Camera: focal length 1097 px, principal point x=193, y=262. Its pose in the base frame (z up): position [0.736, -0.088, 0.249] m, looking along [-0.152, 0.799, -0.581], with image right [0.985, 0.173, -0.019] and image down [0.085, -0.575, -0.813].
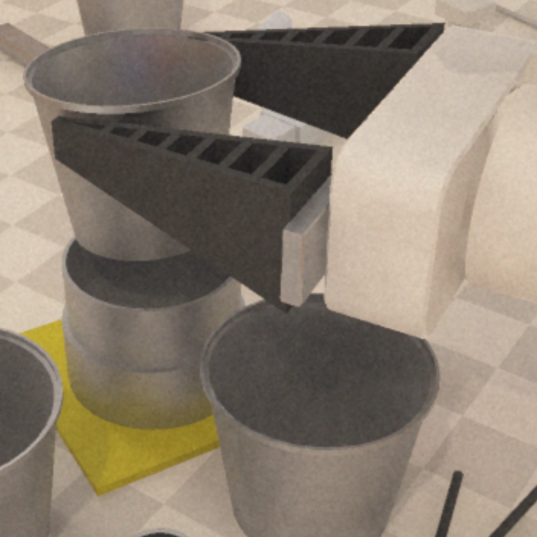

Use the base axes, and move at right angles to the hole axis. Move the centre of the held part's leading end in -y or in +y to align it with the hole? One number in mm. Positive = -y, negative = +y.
11
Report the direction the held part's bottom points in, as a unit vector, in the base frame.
[0.06, -0.07, -1.00]
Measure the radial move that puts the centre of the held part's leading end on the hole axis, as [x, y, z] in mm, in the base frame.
[3.5, -10.8, 0.0]
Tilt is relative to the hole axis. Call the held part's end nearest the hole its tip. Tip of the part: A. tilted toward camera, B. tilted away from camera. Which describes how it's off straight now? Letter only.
A
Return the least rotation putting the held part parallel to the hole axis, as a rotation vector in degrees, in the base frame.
[4, 3, 0]
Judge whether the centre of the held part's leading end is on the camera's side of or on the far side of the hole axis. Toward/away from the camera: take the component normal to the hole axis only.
far side
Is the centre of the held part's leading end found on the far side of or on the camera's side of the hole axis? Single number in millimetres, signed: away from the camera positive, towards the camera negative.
11
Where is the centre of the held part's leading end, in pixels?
x=147, y=223
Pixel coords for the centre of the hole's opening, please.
x=151, y=255
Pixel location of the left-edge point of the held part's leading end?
x=73, y=229
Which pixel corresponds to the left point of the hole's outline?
x=65, y=260
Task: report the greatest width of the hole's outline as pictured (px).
171 px
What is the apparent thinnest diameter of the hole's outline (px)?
98 px
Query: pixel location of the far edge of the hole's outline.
x=148, y=209
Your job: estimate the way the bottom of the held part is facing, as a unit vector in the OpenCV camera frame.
[0.06, 0.86, 0.51]
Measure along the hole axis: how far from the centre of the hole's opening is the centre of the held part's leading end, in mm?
6 mm
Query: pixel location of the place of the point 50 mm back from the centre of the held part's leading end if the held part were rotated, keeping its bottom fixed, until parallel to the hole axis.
x=140, y=90
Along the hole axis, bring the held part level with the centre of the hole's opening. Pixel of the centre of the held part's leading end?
x=147, y=237
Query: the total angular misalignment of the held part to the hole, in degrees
5.3°
